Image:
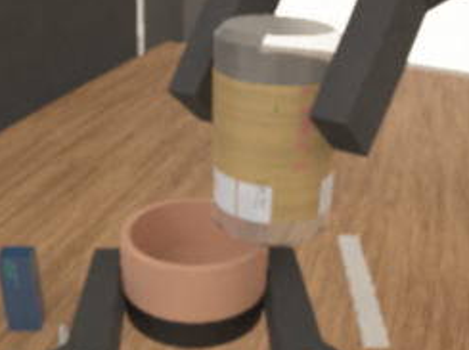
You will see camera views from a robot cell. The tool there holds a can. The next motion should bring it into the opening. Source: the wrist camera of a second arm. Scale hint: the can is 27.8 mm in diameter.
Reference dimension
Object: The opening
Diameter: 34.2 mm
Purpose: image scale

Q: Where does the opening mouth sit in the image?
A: x=194, y=230

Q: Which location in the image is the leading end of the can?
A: x=270, y=221

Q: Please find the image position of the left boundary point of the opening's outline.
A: x=129, y=228

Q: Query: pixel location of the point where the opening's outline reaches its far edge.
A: x=198, y=201

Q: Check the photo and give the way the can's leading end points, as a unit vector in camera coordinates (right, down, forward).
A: [0.00, 0.85, 0.52]

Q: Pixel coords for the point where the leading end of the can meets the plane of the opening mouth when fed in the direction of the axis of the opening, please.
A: x=268, y=251

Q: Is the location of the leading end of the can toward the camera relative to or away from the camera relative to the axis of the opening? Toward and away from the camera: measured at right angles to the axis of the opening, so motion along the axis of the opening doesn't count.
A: Toward

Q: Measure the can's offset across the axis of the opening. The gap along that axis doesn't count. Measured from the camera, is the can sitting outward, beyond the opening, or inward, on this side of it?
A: Inward

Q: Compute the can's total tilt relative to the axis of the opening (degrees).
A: 1
